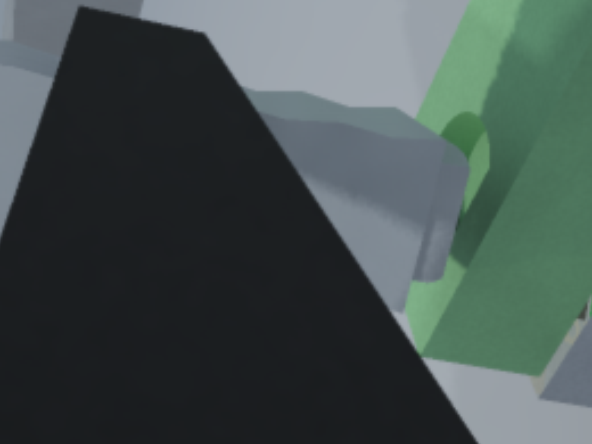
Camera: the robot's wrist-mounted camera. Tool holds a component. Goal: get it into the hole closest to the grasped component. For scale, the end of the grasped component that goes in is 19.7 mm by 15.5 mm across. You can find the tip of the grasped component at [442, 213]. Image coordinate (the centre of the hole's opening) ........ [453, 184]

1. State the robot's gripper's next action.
Roll the component 23° clockwise, as seen from its tail end. Shift the component 4.4 mm toward the top of the picture and 10.4 mm further from the camera. Then push it straight in.

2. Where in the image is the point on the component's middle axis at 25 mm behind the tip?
[268, 184]

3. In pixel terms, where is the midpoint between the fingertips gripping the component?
[108, 139]

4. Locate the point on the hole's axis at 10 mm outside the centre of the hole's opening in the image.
[390, 172]

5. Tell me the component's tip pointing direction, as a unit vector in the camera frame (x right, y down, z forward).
[0.98, 0.16, 0.13]

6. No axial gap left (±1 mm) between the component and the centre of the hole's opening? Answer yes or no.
No

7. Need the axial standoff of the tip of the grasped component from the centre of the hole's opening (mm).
5.6

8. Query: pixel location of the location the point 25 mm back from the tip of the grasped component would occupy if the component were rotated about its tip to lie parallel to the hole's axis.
[269, 181]

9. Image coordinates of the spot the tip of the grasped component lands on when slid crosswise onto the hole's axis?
[418, 177]

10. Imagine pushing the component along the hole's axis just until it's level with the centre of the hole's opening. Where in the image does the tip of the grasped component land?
[479, 220]
